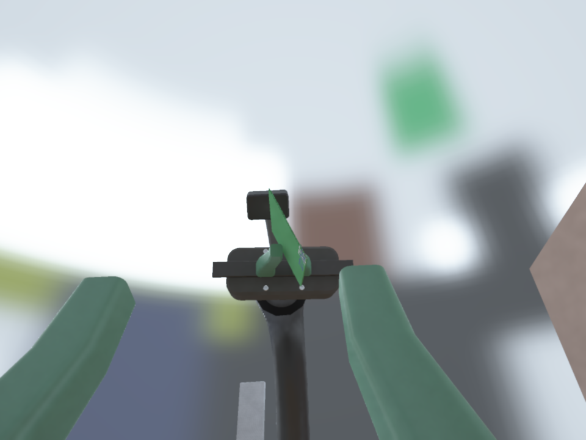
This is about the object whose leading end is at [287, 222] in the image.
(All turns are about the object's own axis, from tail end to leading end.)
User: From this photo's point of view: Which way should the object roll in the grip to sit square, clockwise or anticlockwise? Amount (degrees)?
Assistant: 26 deg clockwise
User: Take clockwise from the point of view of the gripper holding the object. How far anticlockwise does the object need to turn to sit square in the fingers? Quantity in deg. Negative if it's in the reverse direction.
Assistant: 26
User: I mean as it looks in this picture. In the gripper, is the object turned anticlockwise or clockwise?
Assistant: anticlockwise
